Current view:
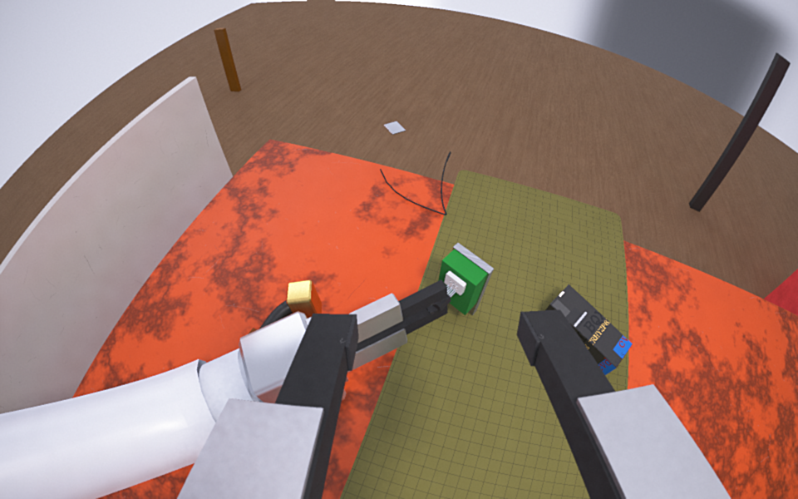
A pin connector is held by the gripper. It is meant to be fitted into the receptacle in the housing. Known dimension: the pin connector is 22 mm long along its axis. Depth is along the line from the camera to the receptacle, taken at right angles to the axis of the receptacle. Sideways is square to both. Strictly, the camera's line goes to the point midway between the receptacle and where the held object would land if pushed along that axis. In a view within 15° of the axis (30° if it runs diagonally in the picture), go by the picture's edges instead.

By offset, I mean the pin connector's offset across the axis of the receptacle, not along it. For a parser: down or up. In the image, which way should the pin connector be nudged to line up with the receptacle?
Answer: up
